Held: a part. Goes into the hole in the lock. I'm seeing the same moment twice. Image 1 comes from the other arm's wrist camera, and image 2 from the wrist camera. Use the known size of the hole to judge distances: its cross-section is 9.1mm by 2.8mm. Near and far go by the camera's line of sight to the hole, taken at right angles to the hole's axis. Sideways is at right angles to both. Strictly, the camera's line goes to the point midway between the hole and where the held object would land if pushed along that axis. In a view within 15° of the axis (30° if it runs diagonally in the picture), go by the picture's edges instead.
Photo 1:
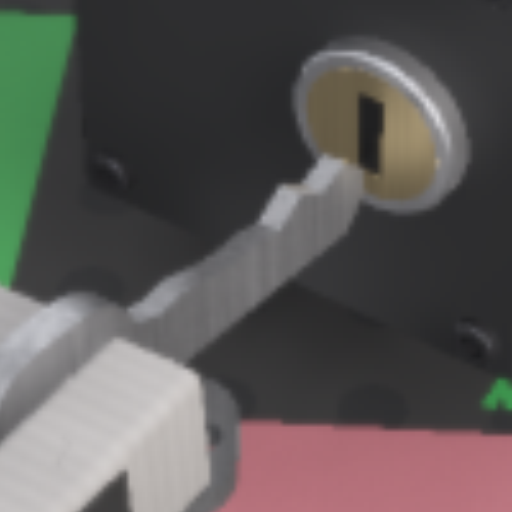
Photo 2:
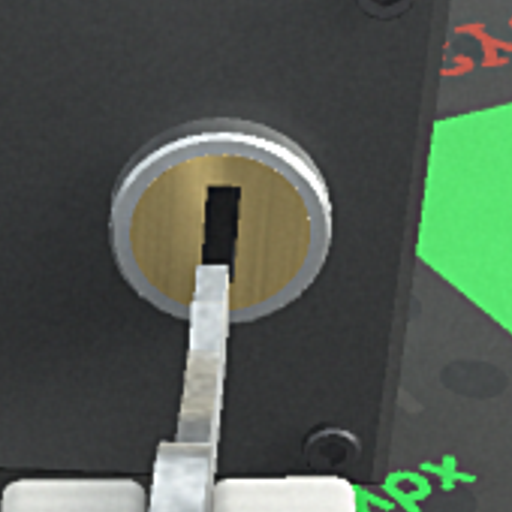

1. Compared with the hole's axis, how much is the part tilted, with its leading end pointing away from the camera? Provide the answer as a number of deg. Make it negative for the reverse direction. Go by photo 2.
2
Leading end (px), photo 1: (354, 176)
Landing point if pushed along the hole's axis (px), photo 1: (366, 164)
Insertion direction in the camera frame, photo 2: [-0.02, -0.61, 0.79]
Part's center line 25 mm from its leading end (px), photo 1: (178, 314)
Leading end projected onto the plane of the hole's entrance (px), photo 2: (213, 274)
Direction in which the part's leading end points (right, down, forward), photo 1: [0.60, -0.45, 0.66]
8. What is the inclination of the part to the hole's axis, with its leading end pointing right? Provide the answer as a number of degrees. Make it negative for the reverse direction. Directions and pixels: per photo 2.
4
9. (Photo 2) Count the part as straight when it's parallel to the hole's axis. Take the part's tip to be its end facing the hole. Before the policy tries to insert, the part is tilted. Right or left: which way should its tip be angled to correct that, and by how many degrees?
Left, 4 degrees
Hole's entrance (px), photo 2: (220, 234)
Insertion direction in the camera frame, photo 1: [0.54, -0.51, 0.67]
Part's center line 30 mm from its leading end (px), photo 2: (190, 502)
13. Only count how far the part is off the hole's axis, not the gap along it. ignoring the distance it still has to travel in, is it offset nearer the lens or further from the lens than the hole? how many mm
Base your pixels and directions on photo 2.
further from the lens, 3.8 mm
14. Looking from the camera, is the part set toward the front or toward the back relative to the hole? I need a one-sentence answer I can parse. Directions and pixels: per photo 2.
It is set toward the back.
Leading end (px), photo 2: (213, 287)
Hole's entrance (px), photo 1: (370, 134)
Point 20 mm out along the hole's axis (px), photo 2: (225, 374)
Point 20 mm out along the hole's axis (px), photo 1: (245, 254)
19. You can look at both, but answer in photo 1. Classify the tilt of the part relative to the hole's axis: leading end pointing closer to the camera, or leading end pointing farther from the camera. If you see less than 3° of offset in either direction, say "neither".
neither
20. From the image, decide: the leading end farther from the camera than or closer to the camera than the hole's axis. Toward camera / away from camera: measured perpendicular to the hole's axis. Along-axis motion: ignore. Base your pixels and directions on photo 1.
Farther
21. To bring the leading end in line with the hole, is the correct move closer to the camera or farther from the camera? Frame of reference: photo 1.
Closer
